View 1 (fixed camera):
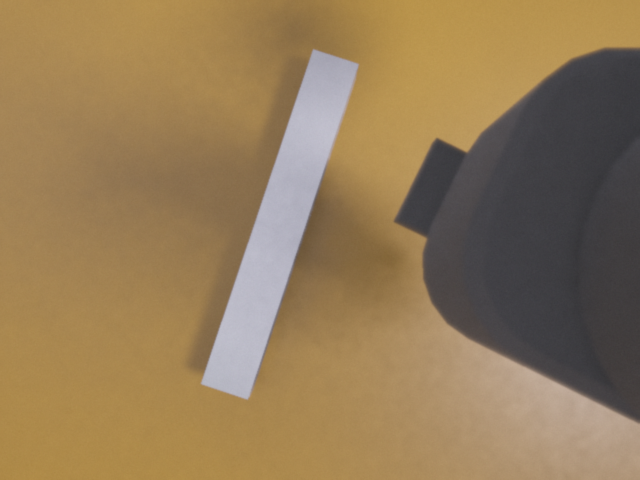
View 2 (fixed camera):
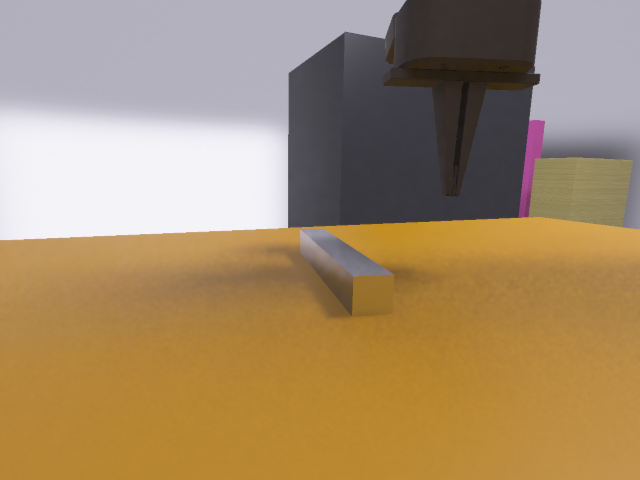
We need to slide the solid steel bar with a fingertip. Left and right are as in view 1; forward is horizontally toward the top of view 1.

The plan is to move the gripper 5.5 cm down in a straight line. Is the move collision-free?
No.
